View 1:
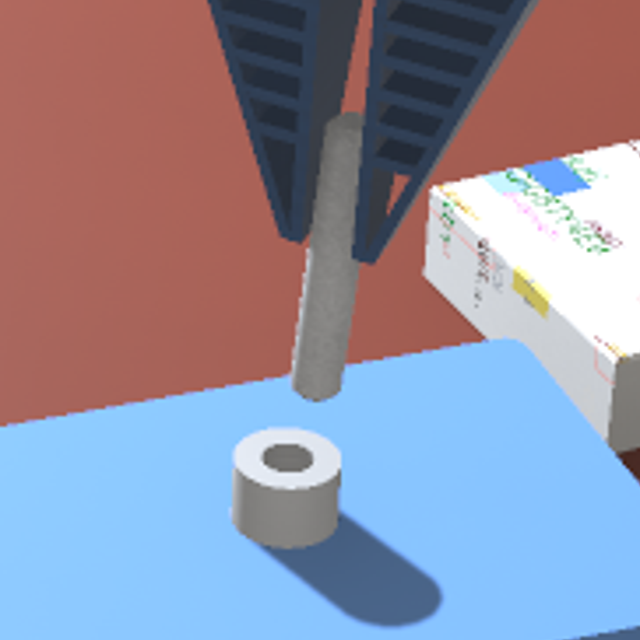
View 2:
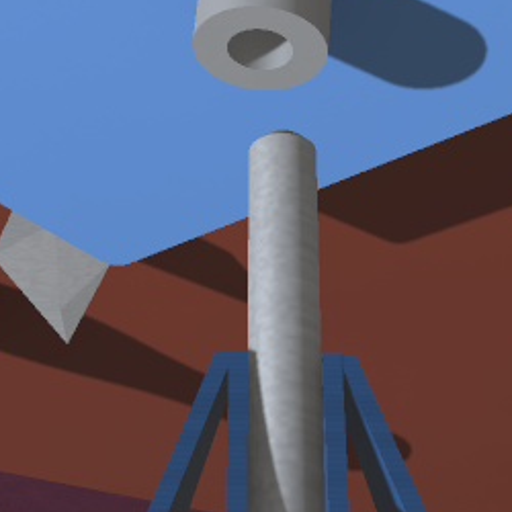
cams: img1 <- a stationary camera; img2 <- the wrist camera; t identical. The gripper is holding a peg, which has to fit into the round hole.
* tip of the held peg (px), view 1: [314, 391]
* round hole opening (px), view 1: [287, 458]
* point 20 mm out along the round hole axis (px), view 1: [295, 320]
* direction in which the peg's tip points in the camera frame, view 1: [-0.03, 0.81, 0.58]
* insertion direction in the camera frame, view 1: [0.03, 0.84, 0.55]
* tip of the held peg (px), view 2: [282, 142]
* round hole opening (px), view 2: [260, 49]
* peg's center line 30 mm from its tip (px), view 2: [284, 450]
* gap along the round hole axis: 10.6 mm
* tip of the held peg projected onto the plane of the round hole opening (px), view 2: [290, 52]
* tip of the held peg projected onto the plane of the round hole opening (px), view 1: [310, 463]
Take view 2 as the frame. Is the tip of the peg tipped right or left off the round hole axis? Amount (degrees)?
left, 4.4 deg
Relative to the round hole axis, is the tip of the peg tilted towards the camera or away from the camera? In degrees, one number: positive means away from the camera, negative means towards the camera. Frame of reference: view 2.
-0.1
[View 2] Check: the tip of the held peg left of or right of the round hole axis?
right
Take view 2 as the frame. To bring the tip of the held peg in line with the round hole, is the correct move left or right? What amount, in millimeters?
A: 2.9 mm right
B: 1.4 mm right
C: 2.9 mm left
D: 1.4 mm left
C
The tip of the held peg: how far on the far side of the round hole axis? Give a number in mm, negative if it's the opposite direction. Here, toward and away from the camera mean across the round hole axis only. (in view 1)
-1.0
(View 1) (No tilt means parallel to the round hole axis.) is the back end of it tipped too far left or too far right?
right
